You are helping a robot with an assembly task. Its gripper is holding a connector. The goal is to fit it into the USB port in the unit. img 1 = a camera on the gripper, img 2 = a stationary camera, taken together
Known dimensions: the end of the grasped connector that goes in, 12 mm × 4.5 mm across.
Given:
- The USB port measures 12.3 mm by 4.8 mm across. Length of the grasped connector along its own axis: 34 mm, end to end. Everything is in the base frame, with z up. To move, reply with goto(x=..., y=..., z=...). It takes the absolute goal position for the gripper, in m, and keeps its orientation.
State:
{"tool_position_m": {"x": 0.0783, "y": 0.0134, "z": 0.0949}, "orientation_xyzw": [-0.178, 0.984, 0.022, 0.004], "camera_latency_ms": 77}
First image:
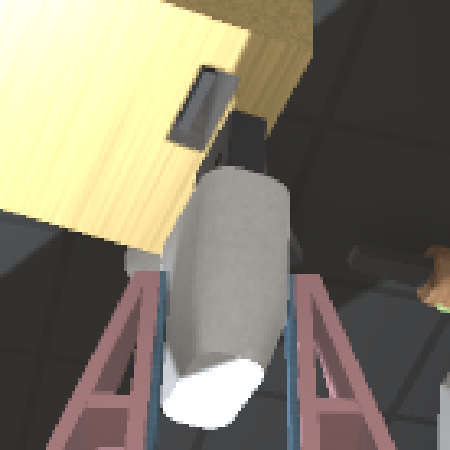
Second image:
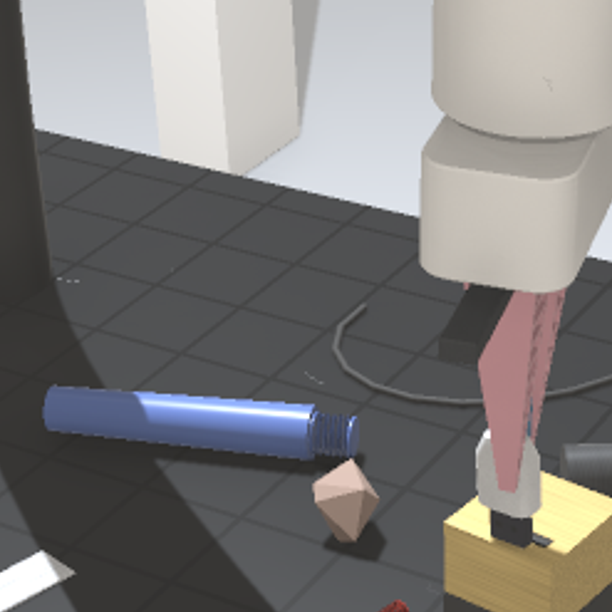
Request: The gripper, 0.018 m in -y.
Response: goto(x=0.0783, y=-0.0046, z=0.0949)

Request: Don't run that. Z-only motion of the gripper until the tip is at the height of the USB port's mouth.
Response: goto(x=0.0783, y=0.0134, z=0.0943)

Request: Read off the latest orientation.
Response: [-0.178, 0.984, 0.022, 0.004]
